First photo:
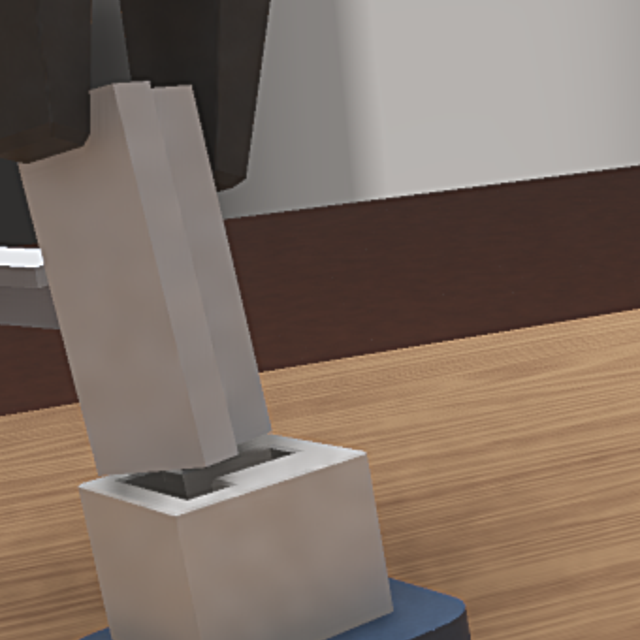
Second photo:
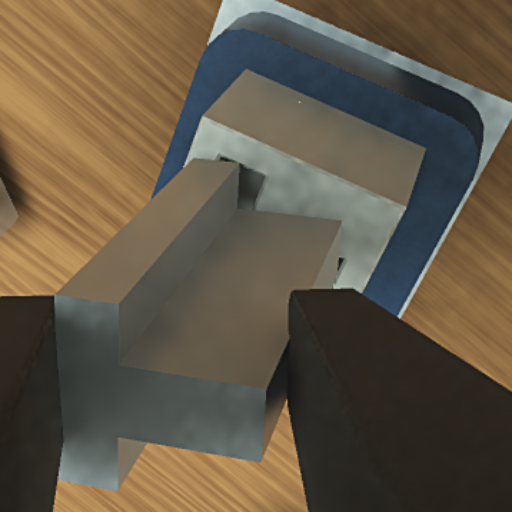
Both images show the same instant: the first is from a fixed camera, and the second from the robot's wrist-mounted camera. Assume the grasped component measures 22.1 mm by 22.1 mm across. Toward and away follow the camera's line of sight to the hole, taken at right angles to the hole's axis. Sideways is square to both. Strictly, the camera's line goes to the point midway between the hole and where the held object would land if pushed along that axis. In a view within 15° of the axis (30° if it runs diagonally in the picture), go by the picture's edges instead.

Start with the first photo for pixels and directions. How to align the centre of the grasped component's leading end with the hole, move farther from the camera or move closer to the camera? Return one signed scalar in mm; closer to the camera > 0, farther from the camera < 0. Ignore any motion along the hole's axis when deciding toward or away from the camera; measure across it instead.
+2.8

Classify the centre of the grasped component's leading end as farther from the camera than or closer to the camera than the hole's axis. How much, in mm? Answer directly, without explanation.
Farther, 2.8 mm
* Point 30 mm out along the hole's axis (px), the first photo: (180, 267)
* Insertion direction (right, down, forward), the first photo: [0.14, 0.96, 0.25]
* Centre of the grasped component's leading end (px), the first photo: (203, 451)
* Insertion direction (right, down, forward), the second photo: [0.32, -0.49, 0.81]
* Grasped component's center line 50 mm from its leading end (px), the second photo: (165, 395)

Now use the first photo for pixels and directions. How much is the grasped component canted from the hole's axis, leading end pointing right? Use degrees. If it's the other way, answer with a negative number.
+2

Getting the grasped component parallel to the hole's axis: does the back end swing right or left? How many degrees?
Right, 2°

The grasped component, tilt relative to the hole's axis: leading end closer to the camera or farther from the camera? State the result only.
Closer
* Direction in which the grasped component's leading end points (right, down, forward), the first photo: [0.20, 0.96, 0.18]
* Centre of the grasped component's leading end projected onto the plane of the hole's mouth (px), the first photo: (206, 466)
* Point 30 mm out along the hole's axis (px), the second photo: (206, 351)

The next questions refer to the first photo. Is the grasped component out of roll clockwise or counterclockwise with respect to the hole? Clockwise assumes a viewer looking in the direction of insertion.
Counterclockwise

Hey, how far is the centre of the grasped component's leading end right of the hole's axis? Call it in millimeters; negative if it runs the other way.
-1.9
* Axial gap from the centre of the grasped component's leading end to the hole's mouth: 2.3 mm
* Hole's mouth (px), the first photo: (220, 467)
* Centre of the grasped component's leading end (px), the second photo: (263, 239)
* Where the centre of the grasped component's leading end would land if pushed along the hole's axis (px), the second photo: (267, 233)
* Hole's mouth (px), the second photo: (262, 253)

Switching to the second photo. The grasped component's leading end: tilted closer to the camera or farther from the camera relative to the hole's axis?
Farther
